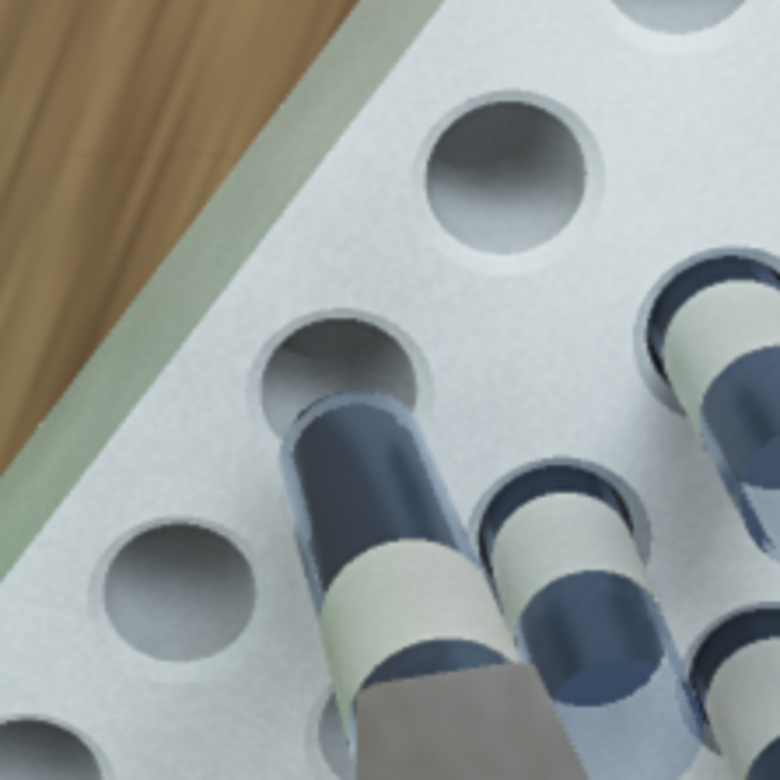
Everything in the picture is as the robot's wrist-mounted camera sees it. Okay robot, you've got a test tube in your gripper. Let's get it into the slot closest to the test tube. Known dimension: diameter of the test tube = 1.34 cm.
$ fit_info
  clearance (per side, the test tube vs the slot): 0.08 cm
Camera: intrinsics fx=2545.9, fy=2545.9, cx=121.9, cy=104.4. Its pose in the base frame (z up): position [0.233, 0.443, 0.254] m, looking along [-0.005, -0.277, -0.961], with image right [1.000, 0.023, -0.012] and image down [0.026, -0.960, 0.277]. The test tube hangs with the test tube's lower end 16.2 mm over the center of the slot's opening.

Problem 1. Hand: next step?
Tilt the test tube's tail end 3 deg to the left, pivoting on its tip. Shift the test tube 1 mm further from the camera. Then slide it straight in.

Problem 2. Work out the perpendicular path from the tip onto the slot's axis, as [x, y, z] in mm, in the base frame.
[0.1, -1.1, 0.0]

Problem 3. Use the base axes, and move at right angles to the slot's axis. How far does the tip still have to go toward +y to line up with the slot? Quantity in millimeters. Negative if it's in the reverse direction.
-1

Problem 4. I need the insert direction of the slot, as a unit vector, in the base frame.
[0.00, 0.00, -1.00]

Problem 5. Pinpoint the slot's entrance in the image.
(339, 397)

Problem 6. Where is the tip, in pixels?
(352, 456)

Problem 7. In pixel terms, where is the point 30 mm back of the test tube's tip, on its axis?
(403, 609)

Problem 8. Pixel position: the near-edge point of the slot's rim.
(326, 324)

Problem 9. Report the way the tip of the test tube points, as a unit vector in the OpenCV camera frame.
[-0.05, -0.26, 0.96]

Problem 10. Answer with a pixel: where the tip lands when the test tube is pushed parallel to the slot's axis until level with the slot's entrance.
(339, 386)

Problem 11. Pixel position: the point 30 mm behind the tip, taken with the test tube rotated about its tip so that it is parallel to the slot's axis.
(381, 616)
